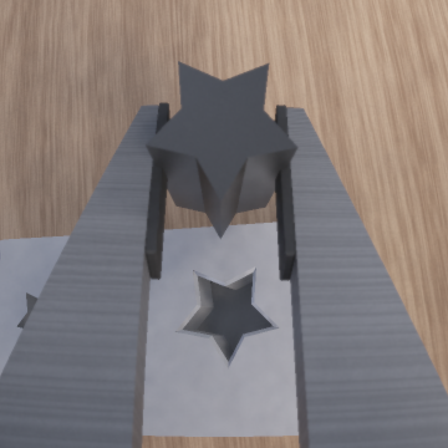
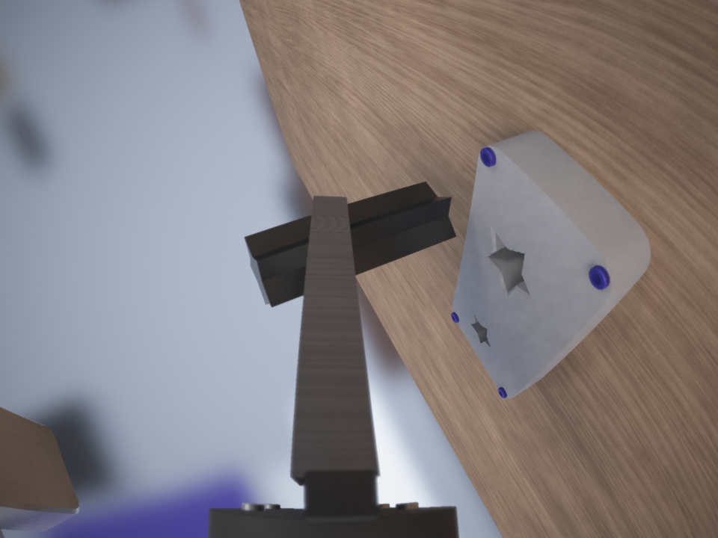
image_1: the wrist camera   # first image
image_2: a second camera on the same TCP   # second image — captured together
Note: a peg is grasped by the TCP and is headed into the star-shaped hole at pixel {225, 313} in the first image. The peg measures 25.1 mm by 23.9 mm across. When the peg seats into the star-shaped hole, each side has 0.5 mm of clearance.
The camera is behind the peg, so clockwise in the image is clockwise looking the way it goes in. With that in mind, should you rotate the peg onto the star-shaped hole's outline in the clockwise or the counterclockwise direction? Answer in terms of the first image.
Rotate it in the counterclockwise direction.
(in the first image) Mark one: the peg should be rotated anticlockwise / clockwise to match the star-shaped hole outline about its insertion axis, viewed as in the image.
anticlockwise
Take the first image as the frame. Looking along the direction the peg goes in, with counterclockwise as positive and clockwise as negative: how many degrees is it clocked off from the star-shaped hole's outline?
-3°
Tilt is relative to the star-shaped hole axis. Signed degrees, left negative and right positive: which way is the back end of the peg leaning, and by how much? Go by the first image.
+13°
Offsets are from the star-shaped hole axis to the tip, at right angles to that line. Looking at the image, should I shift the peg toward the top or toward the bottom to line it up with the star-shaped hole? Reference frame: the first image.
Shift it toward the bottom of the image.
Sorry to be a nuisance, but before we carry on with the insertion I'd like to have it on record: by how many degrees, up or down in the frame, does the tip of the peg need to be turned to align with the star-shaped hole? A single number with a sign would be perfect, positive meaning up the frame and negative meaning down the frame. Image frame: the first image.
-4°
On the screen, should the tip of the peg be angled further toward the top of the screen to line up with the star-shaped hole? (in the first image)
No
